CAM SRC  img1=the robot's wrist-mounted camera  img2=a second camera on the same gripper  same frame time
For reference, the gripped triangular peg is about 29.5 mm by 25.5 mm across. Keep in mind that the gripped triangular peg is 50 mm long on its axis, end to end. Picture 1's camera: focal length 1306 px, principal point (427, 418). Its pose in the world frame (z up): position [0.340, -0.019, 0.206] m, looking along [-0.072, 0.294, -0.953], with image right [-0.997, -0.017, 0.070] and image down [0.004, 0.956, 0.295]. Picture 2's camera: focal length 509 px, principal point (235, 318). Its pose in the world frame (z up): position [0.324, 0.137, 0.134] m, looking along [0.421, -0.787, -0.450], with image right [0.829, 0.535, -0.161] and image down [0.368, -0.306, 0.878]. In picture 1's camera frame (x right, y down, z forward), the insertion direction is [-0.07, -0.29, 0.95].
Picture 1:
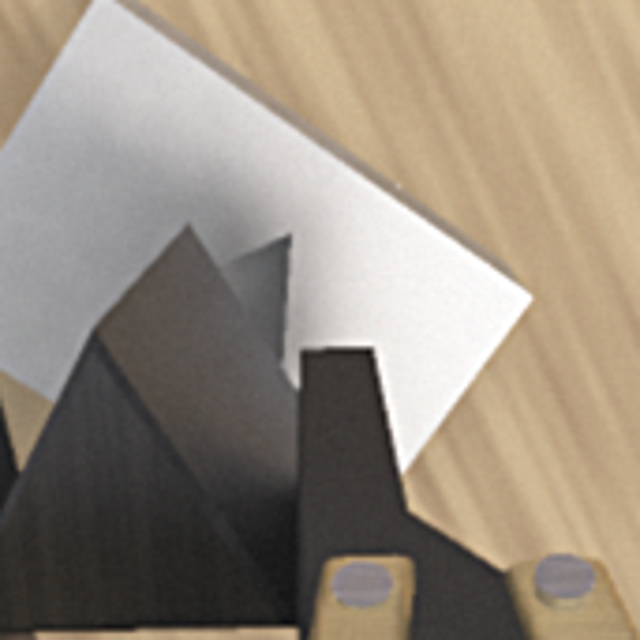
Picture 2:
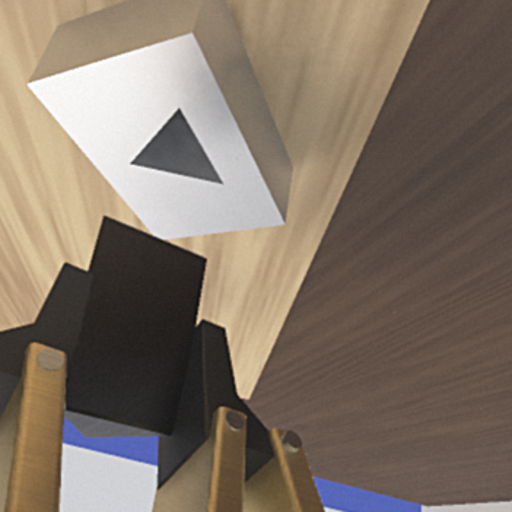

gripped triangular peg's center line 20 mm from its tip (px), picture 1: (170, 422)
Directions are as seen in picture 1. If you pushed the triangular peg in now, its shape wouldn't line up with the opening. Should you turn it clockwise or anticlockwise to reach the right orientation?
Turn it clockwise.
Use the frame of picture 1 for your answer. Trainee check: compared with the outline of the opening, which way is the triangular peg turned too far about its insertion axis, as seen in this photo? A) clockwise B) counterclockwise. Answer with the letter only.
B
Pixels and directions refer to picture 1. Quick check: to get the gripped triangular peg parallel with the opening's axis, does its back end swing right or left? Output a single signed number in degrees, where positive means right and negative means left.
3
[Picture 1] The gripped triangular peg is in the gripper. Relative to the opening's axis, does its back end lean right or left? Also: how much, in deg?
left, 3°
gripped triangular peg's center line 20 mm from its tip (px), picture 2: (131, 314)
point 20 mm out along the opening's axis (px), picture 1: (209, 371)
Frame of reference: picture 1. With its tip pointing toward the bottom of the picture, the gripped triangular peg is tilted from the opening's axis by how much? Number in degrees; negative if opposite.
-1
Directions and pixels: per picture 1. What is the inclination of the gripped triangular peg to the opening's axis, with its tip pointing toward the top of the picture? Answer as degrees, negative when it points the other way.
1
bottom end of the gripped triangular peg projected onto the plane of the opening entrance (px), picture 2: (171, 161)
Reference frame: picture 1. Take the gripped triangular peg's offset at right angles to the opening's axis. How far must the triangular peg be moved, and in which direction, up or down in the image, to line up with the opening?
3.8 mm down
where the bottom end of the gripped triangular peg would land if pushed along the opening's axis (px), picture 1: (221, 307)
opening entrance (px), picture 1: (222, 334)
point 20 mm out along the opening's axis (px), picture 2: (162, 206)
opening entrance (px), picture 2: (177, 154)
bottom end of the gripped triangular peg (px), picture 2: (146, 249)
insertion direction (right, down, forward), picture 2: [0.16, -0.88, 0.45]
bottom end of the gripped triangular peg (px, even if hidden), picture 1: (199, 368)
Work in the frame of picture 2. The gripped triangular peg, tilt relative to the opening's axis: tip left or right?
left
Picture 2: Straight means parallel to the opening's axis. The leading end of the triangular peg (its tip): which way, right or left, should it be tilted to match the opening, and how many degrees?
Right, 3°
